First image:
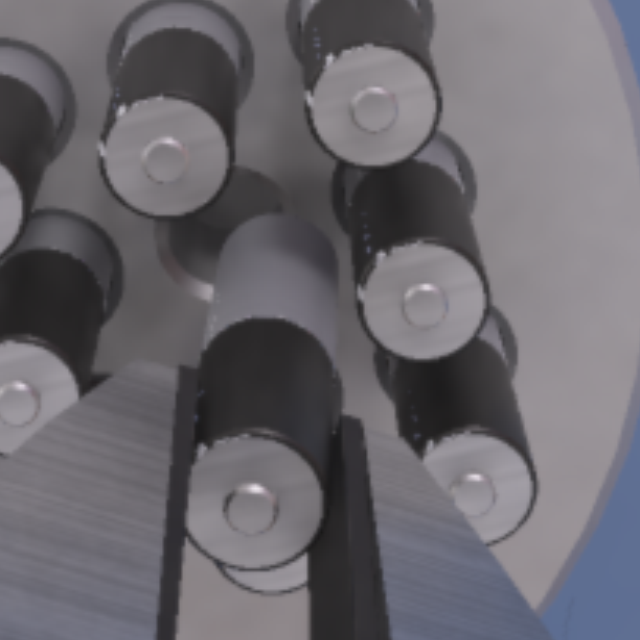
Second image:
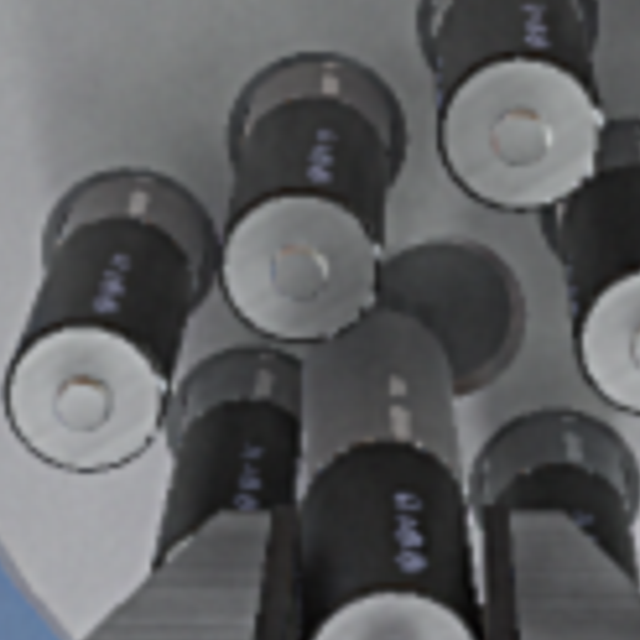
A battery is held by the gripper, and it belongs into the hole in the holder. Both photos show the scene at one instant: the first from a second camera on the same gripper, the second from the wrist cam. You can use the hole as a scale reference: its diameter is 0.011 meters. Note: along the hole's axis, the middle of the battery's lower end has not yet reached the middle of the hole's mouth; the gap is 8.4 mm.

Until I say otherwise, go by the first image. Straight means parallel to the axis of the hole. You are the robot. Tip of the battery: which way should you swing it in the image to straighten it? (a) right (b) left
b
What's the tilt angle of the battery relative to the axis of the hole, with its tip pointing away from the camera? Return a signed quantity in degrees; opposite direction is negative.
0
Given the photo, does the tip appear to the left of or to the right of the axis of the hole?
Right
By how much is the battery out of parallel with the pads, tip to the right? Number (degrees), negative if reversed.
2
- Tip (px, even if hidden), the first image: (278, 269)
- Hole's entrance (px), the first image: (227, 234)
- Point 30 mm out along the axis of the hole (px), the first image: (219, 365)
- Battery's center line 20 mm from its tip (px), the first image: (268, 361)
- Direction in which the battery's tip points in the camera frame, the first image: [0.04, -0.21, 0.98]
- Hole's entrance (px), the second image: (438, 317)
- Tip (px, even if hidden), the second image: (375, 377)
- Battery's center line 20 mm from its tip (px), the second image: (382, 493)
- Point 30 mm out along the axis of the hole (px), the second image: (440, 491)
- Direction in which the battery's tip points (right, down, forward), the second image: [-0.04, -0.22, 0.98]
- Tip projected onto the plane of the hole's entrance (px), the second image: (377, 333)
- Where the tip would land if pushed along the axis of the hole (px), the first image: (278, 236)
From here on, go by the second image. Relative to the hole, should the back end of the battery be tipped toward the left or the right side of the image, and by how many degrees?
Toward the left side, 2 degrees
